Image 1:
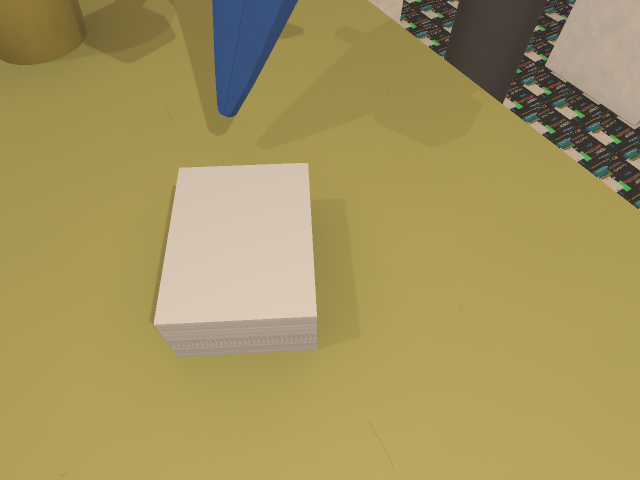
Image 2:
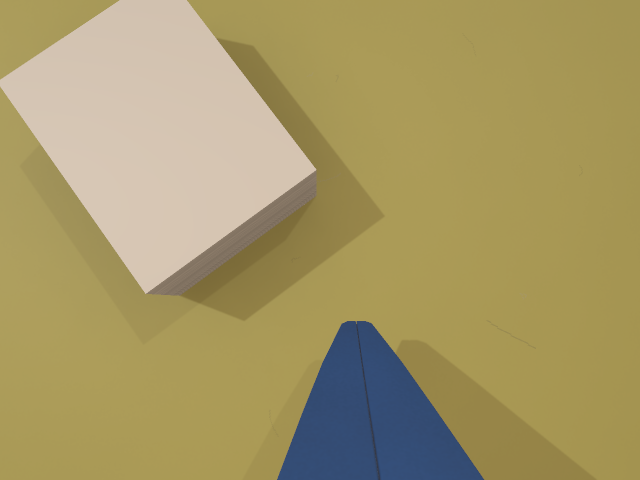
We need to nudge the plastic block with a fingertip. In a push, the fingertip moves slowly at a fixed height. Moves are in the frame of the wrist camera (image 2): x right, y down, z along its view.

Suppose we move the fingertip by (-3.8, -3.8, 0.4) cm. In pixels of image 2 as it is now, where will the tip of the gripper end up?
(209, 180)

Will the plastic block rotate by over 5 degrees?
No

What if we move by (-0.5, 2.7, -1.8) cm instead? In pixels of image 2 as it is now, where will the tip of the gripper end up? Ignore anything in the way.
(336, 464)

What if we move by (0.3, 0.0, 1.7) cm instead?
(361, 316)
